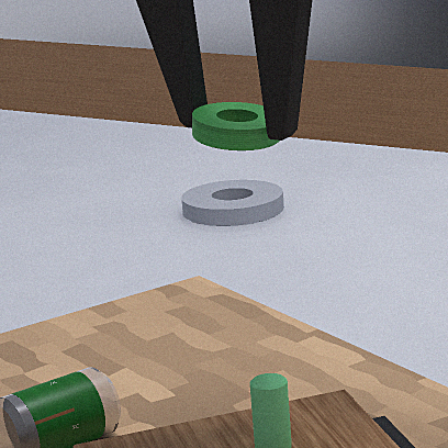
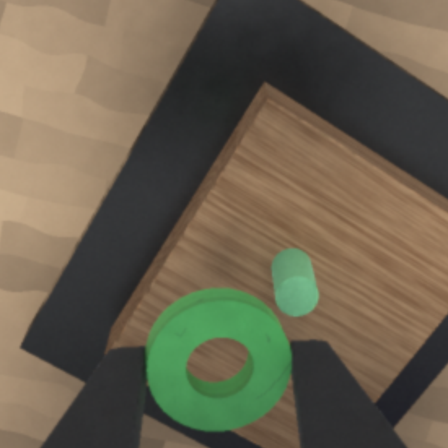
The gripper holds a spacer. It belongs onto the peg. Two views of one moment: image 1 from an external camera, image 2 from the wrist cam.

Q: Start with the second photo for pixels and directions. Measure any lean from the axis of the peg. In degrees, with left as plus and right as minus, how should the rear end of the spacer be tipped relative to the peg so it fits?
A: +7°
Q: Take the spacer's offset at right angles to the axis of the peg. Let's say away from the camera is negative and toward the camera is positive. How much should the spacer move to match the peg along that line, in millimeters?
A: -15 mm
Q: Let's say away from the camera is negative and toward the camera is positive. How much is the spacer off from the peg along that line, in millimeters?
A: +15 mm
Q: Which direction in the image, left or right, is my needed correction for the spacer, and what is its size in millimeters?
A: Right, 15 mm
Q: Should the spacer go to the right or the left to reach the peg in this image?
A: The right
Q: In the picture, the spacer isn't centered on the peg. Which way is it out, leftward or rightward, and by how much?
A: Leftward, 15 mm
